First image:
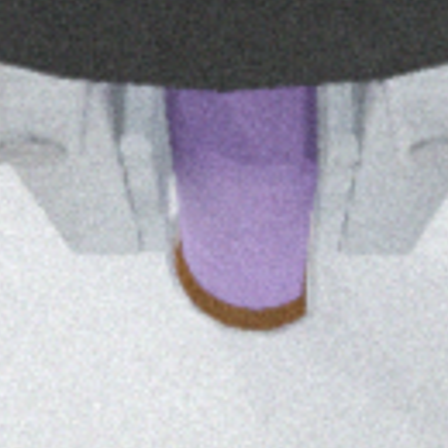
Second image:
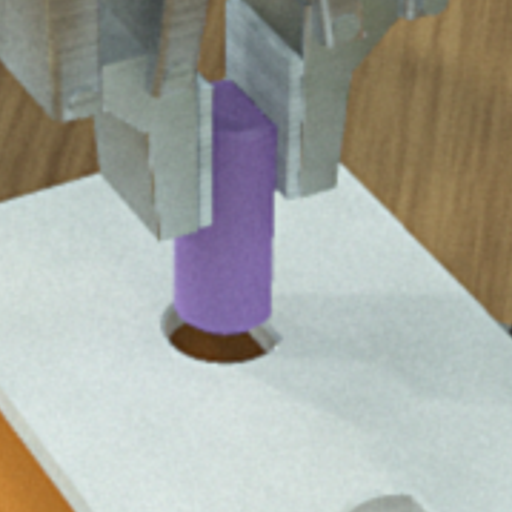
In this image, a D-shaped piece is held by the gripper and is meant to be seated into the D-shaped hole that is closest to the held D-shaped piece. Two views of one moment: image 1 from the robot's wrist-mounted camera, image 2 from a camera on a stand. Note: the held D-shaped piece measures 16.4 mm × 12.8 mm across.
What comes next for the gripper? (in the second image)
It's lined up and straight, so guide it straight in.
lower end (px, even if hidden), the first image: [256, 239]
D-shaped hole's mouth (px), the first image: [255, 248]
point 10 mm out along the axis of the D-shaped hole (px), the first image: [256, 218]
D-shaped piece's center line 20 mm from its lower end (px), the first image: [259, 170]
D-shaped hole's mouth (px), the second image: [223, 324]
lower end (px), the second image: [224, 306]
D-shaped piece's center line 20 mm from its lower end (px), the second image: [226, 203]
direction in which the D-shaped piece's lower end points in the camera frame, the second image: [0.02, 0.80, 0.60]
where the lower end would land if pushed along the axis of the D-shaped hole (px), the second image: [224, 324]
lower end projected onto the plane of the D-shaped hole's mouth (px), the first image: [256, 249]
